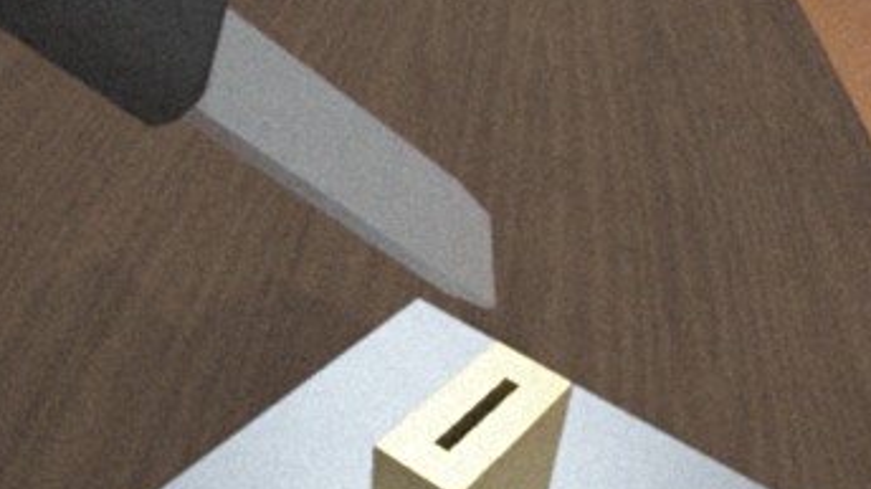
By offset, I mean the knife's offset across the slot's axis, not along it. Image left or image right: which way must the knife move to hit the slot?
Image right
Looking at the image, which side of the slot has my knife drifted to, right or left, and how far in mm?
Left, 1.6 mm
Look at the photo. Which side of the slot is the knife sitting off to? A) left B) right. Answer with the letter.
A
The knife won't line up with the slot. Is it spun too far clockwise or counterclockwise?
It's spun 33.5° too far counterclockwise.
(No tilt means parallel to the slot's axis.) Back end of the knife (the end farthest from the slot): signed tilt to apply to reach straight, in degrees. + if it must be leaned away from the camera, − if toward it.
22.0°
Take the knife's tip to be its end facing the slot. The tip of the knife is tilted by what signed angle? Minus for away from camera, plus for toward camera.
-22.0°
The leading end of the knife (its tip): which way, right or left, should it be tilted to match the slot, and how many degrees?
Left, 45.0°
